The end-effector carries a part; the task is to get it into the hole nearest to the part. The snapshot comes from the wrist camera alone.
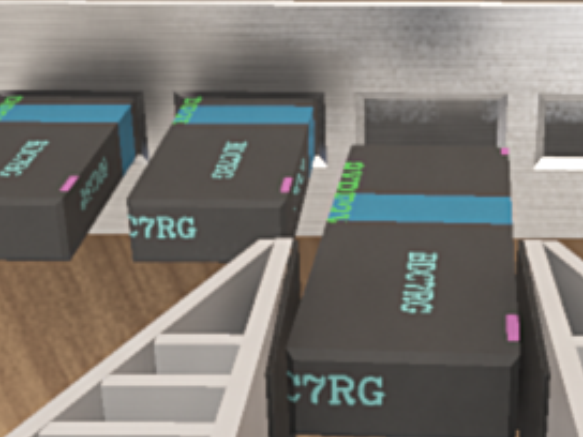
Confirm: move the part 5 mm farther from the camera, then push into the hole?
No. Swing the part's back end 2° right, pivoting on its leading end. Then make that move, and push it straight in.
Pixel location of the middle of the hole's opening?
(430, 130)
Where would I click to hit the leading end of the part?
(429, 176)
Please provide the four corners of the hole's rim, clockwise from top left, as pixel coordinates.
(363, 100), (499, 101), (496, 160), (364, 159)
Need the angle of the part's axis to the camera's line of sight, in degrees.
19°
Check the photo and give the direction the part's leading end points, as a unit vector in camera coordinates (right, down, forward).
[0.06, -0.43, 0.90]
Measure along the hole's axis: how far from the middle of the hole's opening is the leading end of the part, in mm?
35 mm
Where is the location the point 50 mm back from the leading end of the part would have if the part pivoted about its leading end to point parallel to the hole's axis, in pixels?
(428, 358)
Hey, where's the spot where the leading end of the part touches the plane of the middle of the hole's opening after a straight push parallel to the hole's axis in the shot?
(430, 98)
